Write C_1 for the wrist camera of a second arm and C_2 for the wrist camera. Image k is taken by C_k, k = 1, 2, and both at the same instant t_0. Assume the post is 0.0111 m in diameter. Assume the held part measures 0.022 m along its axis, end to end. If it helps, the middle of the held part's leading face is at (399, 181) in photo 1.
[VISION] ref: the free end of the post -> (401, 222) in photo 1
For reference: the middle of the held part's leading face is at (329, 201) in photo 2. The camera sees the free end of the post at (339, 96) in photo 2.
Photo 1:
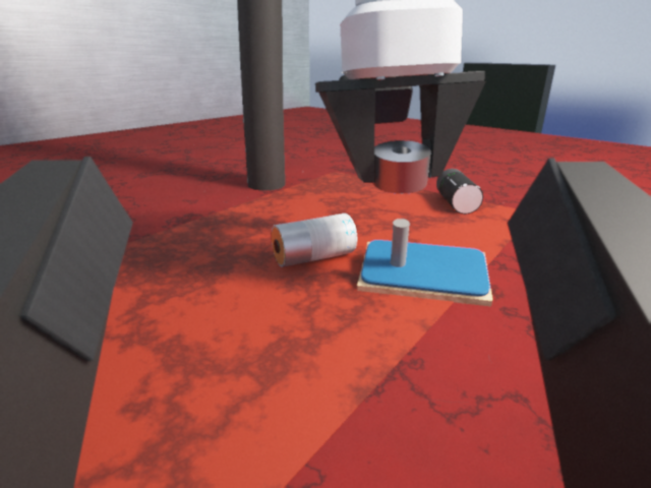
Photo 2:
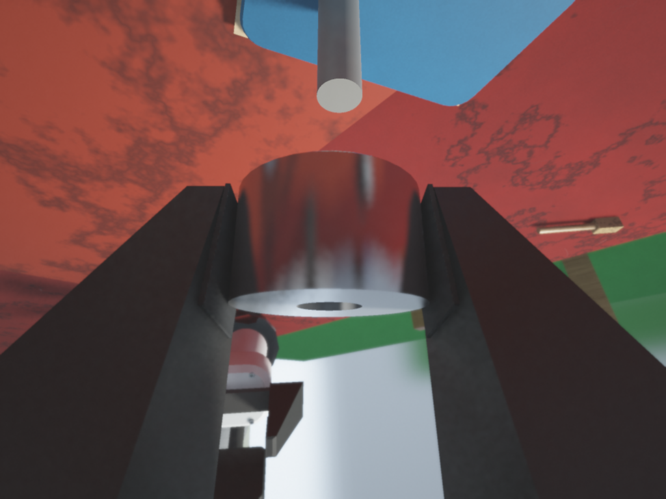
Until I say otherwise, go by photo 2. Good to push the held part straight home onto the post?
No. Move the held part 2.4 mm right and 3.6 mm away from the camera. Then guide it straight on.
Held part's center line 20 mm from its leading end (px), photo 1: (401, 152)
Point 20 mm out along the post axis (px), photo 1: (403, 197)
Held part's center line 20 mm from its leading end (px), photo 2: (329, 298)
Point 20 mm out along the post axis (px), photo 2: (340, 168)
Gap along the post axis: 29.9 mm
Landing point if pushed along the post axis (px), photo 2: (329, 85)
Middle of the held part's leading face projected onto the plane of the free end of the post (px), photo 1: (396, 220)
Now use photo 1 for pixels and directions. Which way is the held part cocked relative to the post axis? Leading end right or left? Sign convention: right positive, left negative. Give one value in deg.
0
